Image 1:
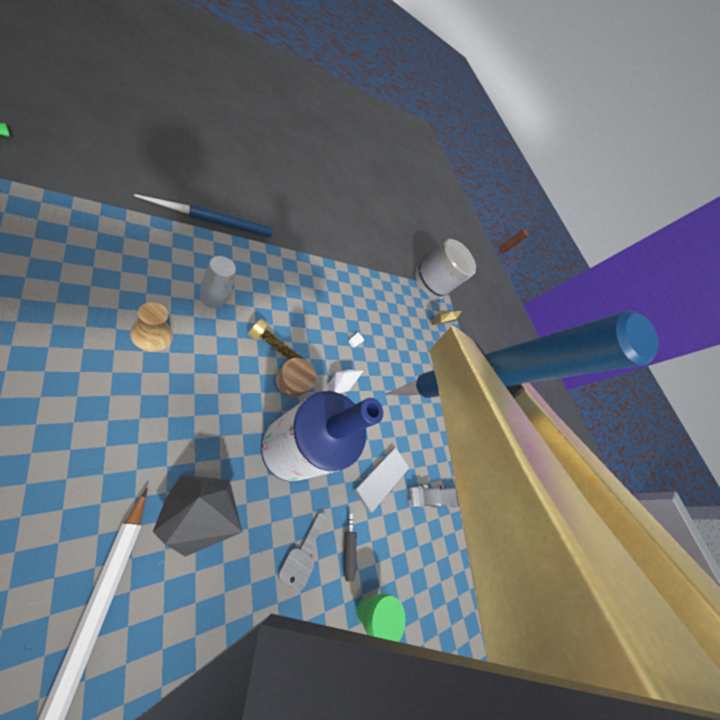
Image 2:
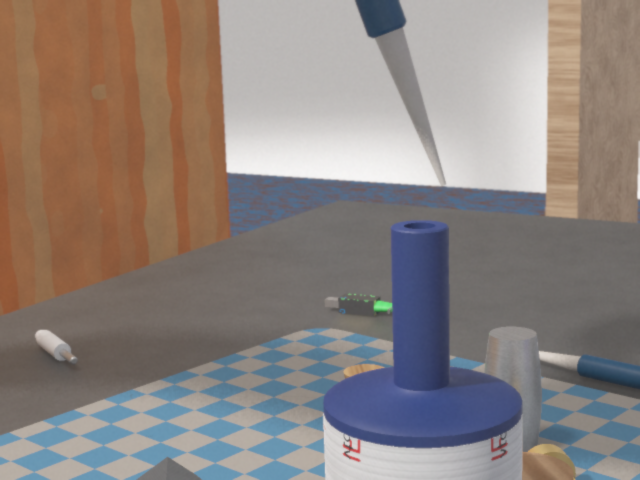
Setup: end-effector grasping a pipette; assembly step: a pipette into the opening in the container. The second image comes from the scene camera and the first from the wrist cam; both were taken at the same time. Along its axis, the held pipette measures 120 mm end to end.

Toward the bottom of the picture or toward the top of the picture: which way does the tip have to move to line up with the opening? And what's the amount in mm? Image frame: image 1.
4.5 mm down

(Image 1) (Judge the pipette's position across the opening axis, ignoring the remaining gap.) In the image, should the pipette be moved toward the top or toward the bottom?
Bottom

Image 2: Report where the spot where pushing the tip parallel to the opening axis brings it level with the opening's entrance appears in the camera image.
(444, 223)

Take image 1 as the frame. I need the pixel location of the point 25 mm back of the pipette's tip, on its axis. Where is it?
(407, 389)

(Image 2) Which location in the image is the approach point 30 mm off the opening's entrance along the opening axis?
(418, 110)

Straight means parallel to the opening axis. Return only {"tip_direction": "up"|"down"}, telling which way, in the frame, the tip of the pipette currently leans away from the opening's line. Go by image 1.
{"tip_direction": "up"}

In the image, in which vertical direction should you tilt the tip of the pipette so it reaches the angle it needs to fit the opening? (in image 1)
Down

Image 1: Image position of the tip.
(386, 394)

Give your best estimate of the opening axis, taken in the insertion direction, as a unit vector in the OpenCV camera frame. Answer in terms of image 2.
[0.03, 0.98, 0.22]

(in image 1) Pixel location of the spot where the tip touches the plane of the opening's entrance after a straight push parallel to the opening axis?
(375, 399)

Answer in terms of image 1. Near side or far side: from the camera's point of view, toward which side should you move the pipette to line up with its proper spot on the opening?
Near side

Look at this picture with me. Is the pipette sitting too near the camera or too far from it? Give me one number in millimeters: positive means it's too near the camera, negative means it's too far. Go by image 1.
-5.2 mm

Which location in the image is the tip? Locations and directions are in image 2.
(443, 185)

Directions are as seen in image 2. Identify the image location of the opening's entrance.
(419, 225)

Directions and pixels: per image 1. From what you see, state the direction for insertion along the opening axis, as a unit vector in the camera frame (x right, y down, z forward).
[-0.53, 0.38, 0.76]

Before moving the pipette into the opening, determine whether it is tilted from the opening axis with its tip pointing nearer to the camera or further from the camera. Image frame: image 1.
further

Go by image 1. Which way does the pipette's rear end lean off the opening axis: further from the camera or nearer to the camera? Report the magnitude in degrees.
18° nearer

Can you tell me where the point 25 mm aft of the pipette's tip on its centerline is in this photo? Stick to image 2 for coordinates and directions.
(411, 94)

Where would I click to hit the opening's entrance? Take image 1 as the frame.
(372, 410)

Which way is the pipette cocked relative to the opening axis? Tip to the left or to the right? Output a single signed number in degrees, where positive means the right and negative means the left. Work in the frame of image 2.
19

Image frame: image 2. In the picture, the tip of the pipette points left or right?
right
